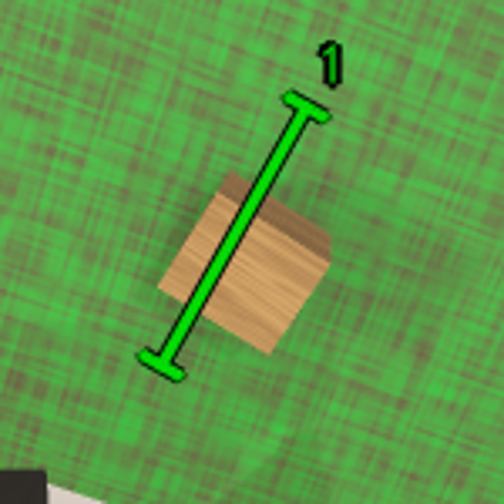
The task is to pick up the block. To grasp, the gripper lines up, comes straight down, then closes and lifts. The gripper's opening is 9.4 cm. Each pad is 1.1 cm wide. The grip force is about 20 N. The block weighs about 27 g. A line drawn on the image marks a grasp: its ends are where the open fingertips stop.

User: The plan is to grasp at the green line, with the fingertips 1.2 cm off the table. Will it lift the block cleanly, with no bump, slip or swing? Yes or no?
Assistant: Yes
